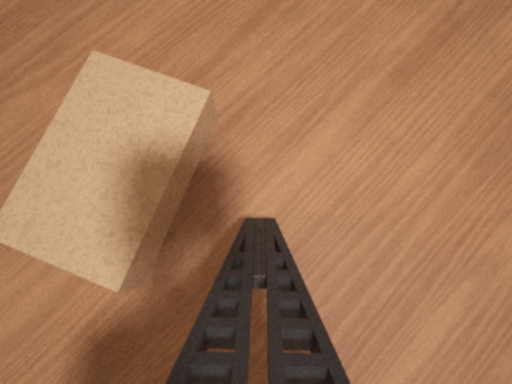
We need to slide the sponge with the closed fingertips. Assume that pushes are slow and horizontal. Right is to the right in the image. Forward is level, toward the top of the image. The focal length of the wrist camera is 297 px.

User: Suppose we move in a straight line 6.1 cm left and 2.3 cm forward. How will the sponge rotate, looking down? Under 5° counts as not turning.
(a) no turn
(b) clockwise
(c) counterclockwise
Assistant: a
